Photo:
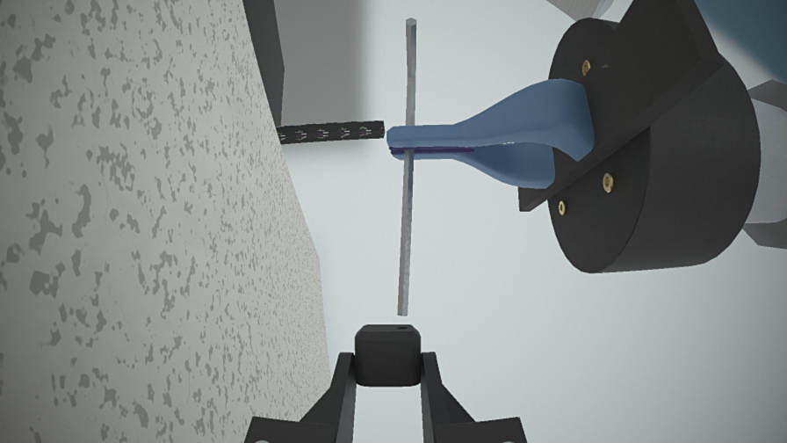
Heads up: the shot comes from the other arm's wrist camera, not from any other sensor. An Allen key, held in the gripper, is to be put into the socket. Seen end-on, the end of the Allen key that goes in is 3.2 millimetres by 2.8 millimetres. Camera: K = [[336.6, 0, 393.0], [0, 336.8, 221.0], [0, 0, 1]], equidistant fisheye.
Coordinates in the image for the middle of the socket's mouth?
(402, 328)
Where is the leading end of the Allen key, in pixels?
(402, 315)
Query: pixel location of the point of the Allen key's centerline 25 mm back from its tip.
(406, 222)
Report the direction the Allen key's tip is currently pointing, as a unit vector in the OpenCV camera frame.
[-0.05, 0.98, -0.18]
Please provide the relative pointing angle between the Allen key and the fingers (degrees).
88
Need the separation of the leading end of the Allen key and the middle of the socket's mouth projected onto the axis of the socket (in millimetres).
5
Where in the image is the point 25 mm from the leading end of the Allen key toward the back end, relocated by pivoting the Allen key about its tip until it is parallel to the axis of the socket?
(401, 221)
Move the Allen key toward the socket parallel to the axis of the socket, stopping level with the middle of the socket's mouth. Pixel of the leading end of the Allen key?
(402, 335)
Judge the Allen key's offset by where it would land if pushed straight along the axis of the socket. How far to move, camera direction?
10 mm away from the camera.
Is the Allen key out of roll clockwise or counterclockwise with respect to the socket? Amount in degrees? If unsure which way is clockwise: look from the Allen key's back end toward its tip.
Can't tell exactly from this view: probably between 26° clockwise and 13° counterclockwise. A closer look or another angle would help.
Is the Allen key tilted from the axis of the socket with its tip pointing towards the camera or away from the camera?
Towards
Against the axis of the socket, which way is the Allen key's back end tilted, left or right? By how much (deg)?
3° right
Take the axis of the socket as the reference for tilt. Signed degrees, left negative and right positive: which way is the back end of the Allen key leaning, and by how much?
+3°
